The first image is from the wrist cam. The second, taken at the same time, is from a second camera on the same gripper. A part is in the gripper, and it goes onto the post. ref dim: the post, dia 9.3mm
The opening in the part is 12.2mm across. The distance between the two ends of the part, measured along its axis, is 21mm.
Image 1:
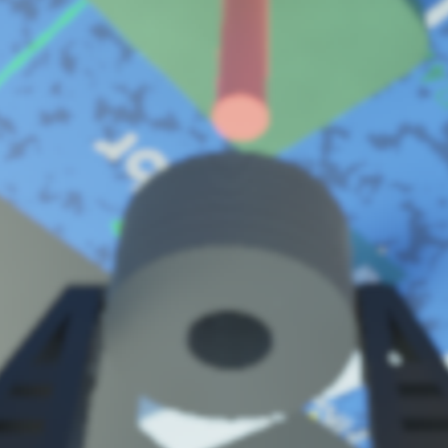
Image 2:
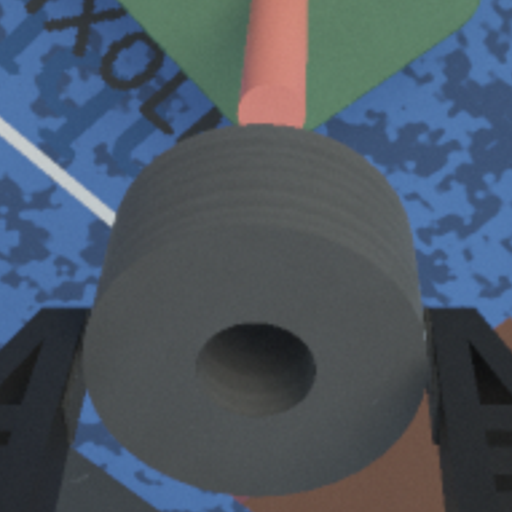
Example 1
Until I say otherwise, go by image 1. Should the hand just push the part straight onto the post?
Yes. It's lined up and straight, so push it straight on.
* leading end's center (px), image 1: [234, 240]
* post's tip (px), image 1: [240, 118]
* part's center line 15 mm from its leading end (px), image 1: [231, 311]
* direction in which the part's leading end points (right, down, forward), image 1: [0.00, -0.64, 0.77]
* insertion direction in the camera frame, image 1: [-0.01, -0.64, 0.77]
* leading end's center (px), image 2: [262, 255]
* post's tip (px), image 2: [271, 114]
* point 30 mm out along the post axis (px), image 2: [262, 233]
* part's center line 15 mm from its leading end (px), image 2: [257, 336]
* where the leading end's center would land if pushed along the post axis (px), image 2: [271, 120]
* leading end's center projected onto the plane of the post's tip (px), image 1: [240, 113]
